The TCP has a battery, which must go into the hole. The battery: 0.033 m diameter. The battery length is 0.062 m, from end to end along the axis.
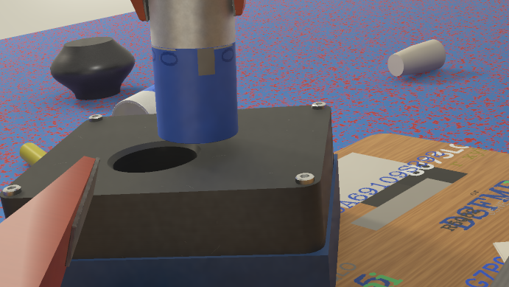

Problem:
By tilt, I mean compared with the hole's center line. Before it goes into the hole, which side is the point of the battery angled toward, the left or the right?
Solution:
It's angled toward the left.
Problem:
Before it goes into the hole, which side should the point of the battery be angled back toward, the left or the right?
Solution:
It should be angled back toward the right.
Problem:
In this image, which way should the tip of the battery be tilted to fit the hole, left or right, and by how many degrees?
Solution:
Right, 4 degrees
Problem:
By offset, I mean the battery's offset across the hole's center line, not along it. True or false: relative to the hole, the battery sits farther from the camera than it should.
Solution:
True
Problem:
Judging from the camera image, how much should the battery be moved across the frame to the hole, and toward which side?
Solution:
19.0 mm toward the left
